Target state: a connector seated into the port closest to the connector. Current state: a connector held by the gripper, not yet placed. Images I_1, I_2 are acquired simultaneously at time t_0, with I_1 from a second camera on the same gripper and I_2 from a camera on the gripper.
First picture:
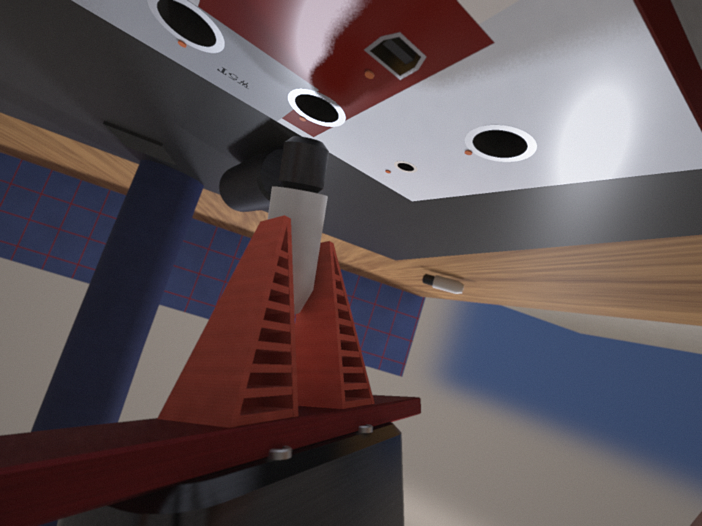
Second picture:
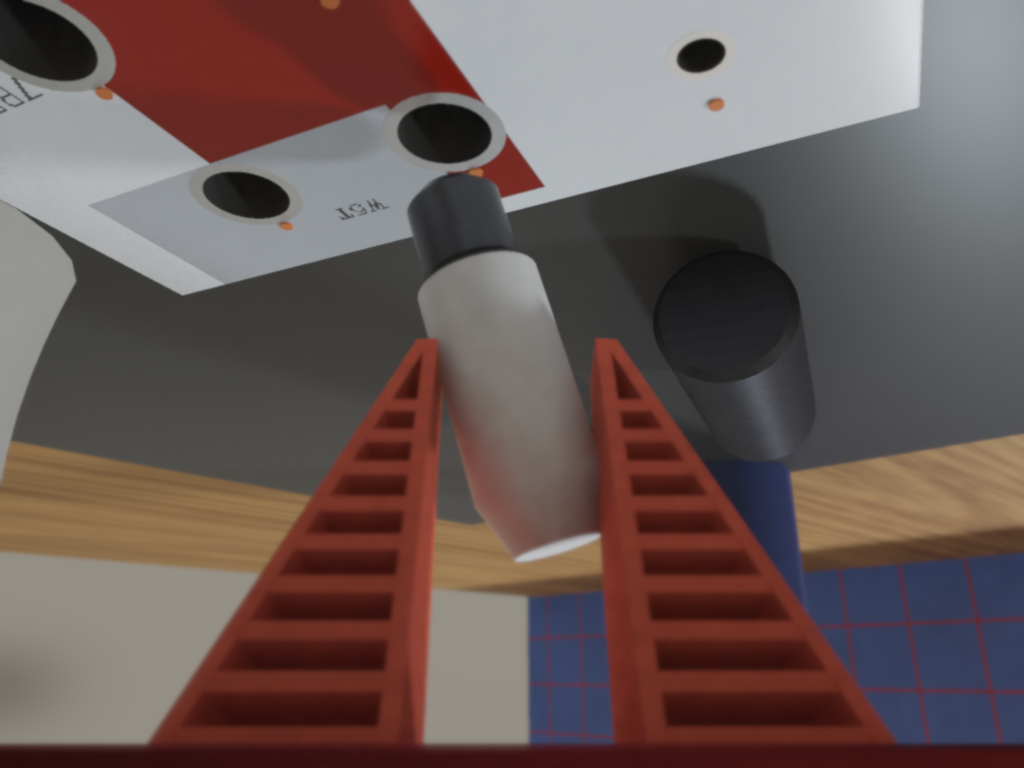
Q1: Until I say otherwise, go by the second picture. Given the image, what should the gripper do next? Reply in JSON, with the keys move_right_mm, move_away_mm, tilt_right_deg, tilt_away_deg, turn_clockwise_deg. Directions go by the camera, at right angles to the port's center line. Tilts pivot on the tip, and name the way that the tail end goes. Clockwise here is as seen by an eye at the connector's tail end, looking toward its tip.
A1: {"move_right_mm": -0.9, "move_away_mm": 0.0, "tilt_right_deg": -16, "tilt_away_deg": 1, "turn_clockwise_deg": 0}
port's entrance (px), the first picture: [316, 109]
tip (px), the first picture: [307, 140]
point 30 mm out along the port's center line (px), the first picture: [280, 209]
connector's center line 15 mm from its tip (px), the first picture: [299, 195]
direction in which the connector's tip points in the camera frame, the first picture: [0.16, -0.98, -0.11]
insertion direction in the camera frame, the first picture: [0.31, -0.94, 0.13]
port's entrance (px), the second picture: [444, 134]
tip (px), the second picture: [449, 193]
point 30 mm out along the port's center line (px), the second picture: [438, 338]
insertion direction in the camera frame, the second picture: [0.00, -0.94, 0.34]
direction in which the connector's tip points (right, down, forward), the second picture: [-0.28, -0.91, 0.32]
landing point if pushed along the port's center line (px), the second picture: [451, 135]
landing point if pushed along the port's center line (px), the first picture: [318, 110]
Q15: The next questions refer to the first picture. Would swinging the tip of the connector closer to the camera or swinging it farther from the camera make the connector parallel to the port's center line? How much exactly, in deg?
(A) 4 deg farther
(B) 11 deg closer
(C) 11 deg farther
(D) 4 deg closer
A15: C
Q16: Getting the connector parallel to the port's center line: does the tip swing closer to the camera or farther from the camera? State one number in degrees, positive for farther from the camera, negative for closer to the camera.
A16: 11
